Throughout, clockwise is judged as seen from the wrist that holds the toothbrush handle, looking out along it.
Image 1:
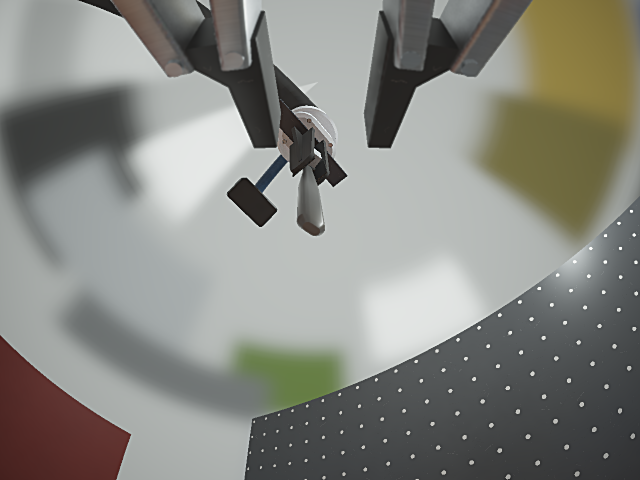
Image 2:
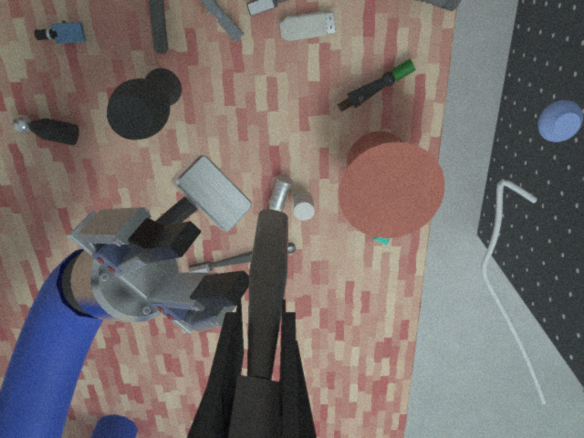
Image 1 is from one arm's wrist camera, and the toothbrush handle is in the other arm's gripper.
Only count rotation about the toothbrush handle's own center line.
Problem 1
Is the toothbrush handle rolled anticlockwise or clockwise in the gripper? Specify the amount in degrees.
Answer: 13 degrees clockwise
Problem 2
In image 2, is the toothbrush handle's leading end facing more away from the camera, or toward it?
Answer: away
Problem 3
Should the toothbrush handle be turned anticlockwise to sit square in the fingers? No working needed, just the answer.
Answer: yes
